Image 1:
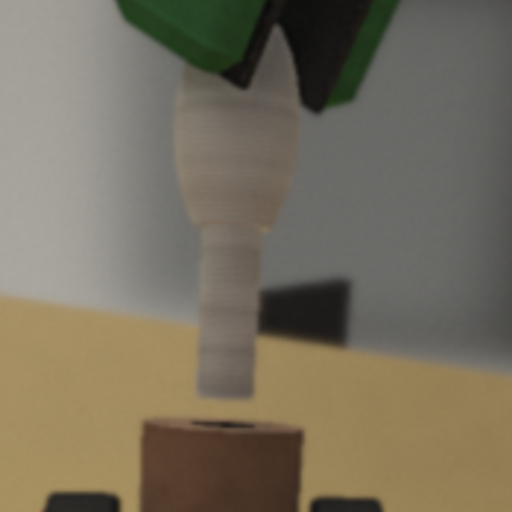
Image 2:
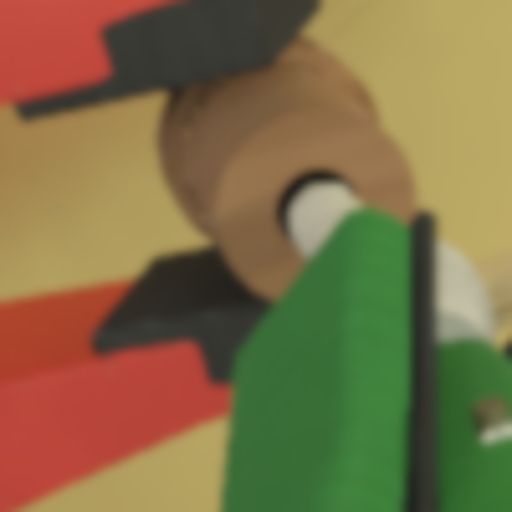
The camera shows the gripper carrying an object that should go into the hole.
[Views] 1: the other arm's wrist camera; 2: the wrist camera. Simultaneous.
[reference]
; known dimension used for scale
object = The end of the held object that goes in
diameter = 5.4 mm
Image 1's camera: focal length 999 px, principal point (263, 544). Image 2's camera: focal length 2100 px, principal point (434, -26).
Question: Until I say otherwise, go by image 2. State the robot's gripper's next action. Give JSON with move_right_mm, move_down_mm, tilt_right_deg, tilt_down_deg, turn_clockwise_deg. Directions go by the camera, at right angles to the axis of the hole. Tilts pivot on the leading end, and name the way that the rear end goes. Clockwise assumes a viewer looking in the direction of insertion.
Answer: {"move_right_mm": 0.0, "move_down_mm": 0.0, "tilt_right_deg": 0, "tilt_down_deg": 0, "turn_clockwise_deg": 0}
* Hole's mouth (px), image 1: (223, 424)
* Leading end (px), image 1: (224, 398)
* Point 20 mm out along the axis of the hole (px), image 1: (233, 200)
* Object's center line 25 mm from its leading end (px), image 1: (237, 112)
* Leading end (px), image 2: (324, 218)
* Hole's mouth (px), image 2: (317, 209)
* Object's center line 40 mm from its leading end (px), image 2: (471, 418)
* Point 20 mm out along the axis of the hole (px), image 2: (378, 292)
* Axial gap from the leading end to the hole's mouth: 2.4 mm
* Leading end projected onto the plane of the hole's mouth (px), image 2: (317, 209)
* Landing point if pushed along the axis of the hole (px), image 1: (223, 424)
